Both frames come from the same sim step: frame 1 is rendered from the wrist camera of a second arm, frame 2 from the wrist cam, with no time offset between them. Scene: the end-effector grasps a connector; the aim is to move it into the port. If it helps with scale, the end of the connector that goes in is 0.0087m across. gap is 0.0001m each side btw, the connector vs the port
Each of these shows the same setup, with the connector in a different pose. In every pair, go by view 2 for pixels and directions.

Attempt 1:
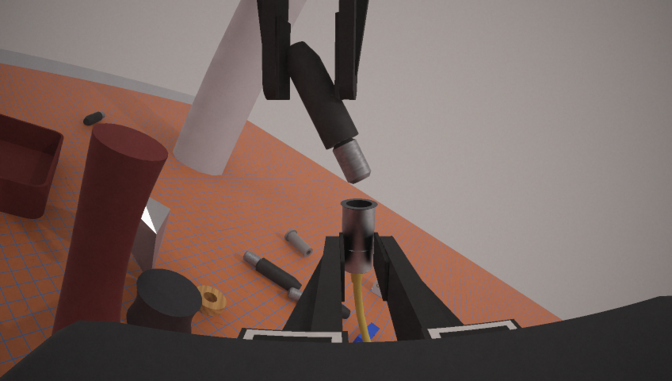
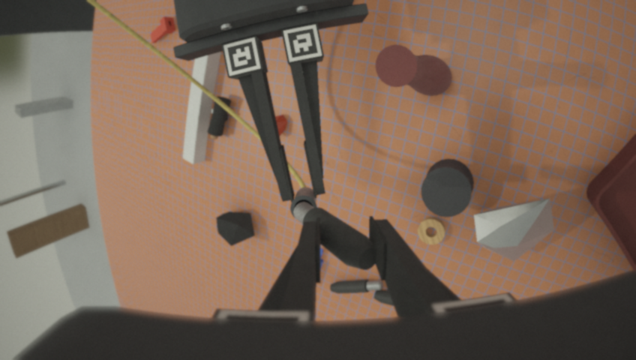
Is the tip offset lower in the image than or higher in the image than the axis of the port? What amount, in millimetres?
Higher, 1 mm
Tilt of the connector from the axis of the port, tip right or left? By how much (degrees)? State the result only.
Left, 28°
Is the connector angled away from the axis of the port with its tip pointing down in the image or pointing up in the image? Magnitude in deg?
Up, 5°
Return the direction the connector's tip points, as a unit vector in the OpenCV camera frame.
[-0.47, -0.23, 0.85]

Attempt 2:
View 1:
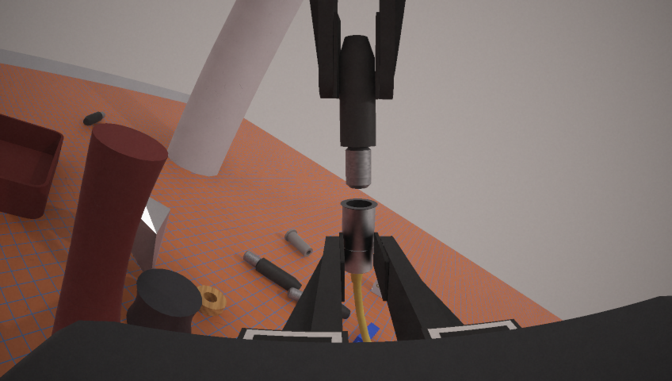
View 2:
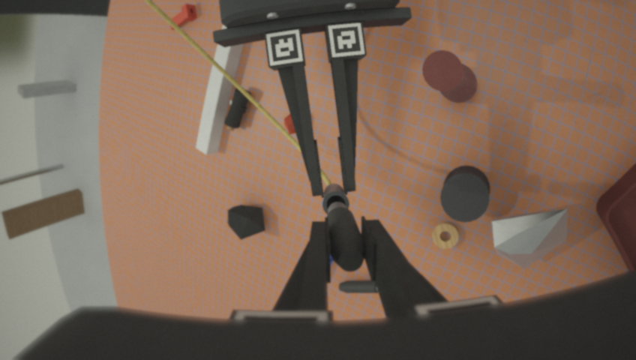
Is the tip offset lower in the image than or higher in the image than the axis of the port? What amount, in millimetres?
Lower, 1 mm
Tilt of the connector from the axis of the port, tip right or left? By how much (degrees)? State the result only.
Left, 2°
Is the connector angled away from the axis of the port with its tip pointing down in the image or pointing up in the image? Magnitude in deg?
Up, 3°
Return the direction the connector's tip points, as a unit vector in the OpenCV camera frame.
[-0.03, -0.22, 0.97]

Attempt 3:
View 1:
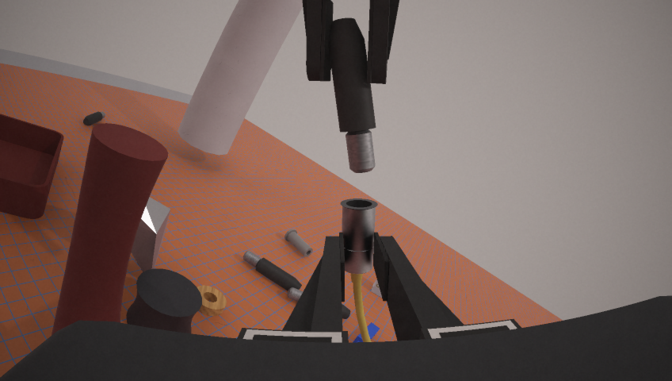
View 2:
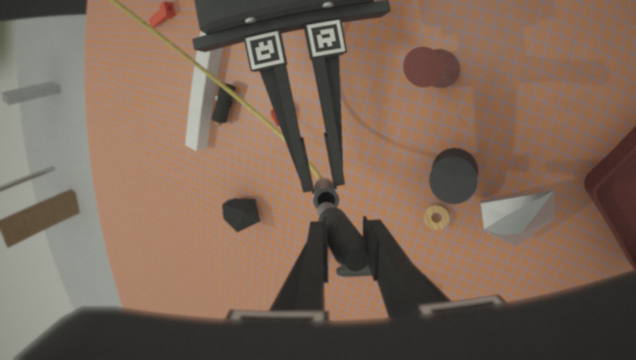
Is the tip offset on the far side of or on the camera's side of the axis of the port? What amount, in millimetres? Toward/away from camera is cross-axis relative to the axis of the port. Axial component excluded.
Far side, 1 mm
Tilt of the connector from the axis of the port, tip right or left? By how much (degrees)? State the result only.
Left, 8°
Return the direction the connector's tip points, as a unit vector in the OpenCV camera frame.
[-0.17, -0.22, 0.96]

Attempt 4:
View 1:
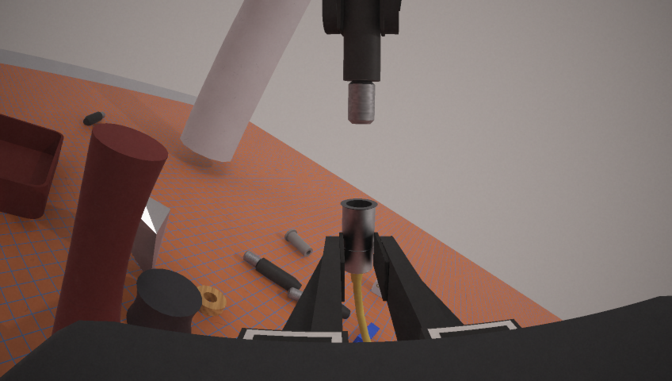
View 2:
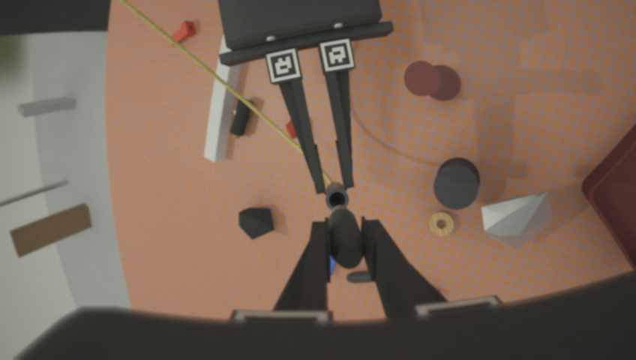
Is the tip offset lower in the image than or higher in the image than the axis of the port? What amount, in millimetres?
0 mm
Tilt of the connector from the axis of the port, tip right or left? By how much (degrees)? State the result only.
0°
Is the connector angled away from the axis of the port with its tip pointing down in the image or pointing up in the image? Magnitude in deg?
0°
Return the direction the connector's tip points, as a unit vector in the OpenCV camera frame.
[0.01, -0.17, 0.99]
